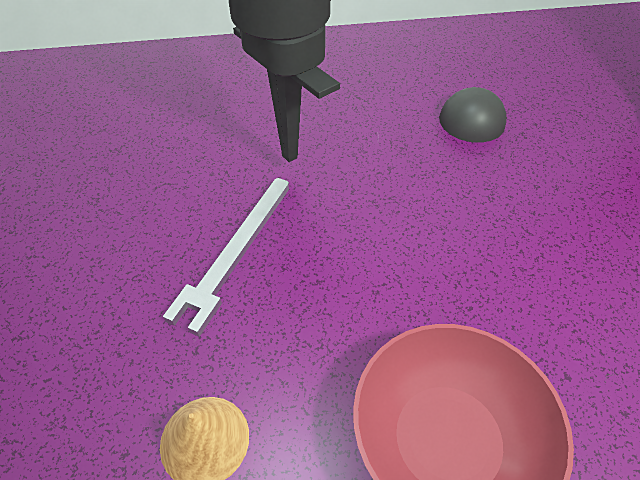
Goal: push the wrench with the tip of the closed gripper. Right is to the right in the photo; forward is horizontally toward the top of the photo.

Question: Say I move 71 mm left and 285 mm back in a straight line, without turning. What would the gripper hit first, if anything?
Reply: The wooden cone
